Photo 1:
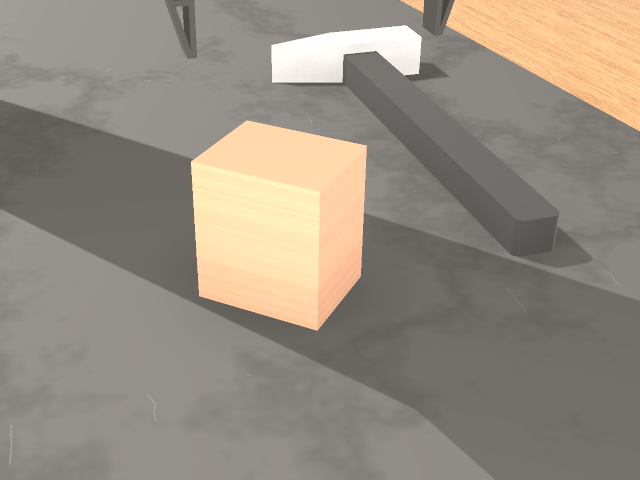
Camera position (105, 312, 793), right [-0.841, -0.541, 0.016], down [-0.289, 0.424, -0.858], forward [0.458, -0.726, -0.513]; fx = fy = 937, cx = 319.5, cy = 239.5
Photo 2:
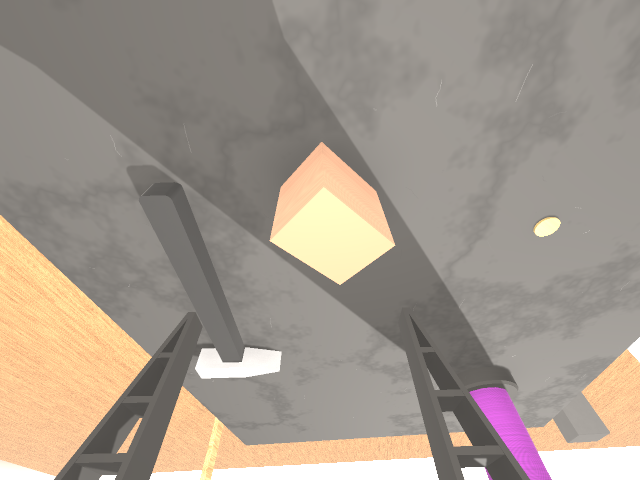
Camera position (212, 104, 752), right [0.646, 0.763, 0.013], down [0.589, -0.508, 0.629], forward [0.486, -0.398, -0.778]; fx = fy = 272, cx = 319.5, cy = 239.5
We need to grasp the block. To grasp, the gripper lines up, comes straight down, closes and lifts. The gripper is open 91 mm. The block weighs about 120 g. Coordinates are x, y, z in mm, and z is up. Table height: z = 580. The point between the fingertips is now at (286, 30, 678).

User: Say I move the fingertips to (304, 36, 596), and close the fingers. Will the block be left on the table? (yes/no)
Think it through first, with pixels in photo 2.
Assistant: Open fingertips: (263, 228) and (391, 225)
Their height above the table: 16 mm
Way in: clear.
The fingers overlap it by 44 mm from their tips.
They meet a corner or a slope.
That's too steep for friction to hold.
Answer: yes

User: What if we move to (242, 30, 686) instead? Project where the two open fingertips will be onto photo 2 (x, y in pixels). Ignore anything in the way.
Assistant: (82, 281) and (340, 276)

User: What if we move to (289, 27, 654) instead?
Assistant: (215, 285) and (387, 282)
